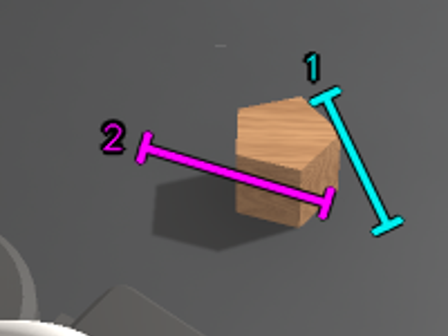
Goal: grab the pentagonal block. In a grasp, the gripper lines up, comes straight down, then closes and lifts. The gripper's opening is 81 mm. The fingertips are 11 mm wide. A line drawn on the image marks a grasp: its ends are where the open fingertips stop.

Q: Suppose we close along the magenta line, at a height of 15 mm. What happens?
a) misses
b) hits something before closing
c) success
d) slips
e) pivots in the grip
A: c
